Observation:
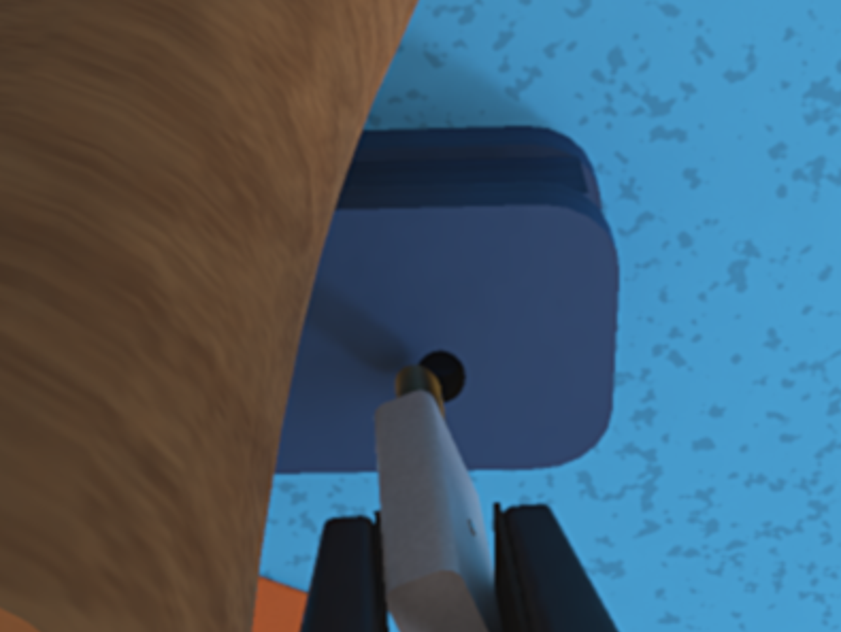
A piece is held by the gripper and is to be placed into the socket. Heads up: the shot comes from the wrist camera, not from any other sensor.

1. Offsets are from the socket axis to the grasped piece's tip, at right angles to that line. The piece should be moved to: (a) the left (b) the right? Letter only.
b
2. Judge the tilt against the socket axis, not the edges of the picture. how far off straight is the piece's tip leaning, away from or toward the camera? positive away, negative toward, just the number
+9°
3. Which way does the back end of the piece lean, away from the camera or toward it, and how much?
Toward the camera, 9 degrees.
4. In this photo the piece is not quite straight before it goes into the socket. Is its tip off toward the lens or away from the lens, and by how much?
Away from the lens, 9°
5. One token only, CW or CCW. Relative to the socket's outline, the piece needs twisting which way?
CW
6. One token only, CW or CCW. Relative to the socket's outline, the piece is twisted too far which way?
CCW
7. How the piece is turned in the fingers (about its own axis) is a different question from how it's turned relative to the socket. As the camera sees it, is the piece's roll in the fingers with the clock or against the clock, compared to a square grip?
against the clock
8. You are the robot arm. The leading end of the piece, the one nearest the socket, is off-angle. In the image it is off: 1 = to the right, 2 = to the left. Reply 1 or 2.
2
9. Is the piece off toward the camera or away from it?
toward
